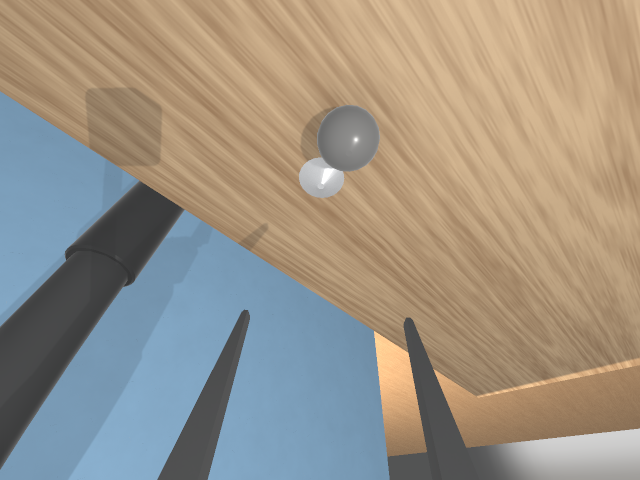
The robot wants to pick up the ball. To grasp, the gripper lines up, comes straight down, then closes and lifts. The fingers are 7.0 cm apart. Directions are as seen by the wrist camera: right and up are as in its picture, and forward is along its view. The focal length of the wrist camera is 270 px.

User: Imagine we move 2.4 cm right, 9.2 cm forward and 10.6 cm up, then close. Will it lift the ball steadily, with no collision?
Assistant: No.

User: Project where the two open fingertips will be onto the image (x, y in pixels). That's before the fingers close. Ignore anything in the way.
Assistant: [309, 148] and [398, 150]
